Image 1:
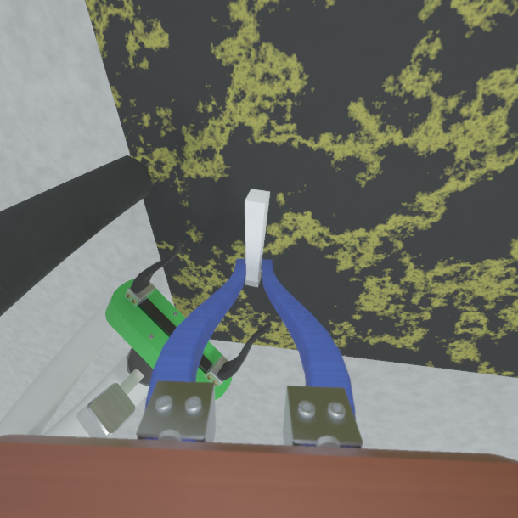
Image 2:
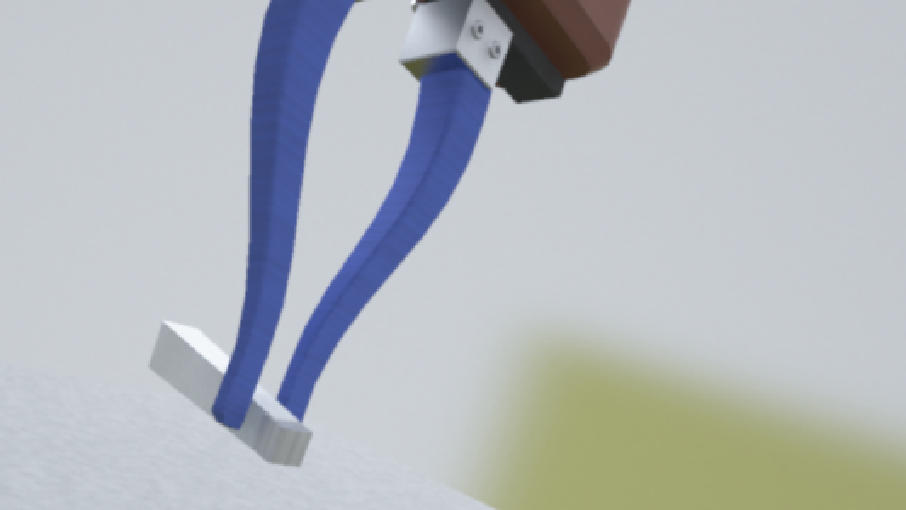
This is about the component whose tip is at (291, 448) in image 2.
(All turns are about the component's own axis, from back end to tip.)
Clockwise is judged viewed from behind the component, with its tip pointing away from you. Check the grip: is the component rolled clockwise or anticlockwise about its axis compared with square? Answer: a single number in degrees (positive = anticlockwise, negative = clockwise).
-12
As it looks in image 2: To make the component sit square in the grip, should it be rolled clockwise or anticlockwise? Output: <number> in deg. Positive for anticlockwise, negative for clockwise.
-12
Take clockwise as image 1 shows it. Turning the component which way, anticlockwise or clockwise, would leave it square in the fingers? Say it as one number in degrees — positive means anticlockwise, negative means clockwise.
12
